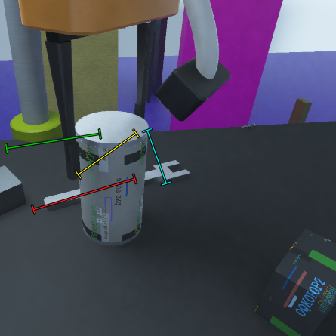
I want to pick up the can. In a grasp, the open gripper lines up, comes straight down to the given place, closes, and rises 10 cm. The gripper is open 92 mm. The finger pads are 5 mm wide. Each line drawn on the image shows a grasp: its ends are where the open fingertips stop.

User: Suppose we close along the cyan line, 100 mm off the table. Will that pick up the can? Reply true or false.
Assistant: false
